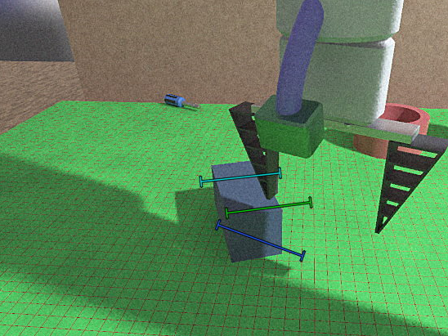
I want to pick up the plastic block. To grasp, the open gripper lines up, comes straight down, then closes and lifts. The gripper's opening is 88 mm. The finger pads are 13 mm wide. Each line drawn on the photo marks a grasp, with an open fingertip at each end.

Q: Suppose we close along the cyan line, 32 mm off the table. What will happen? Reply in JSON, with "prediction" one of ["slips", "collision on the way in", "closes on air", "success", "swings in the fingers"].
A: {"prediction": "success"}
